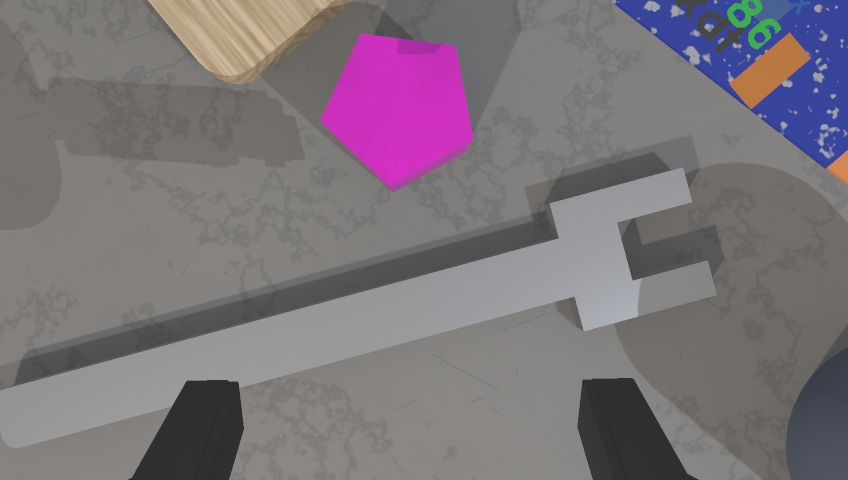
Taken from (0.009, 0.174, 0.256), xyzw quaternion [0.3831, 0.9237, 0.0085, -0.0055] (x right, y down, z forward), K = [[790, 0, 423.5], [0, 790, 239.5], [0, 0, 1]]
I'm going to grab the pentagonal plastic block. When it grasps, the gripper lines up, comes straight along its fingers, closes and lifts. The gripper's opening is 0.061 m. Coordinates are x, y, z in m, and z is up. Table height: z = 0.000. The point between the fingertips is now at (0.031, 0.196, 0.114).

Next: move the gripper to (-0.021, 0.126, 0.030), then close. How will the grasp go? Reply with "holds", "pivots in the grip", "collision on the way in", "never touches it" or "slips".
holds
